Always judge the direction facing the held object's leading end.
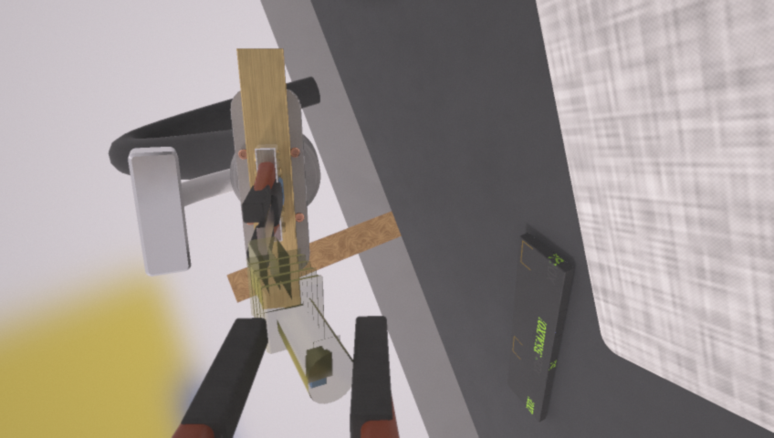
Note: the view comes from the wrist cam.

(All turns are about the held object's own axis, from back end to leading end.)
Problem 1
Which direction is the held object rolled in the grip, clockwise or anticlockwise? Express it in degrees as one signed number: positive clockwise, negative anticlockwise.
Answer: -2

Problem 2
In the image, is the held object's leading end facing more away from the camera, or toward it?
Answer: Away
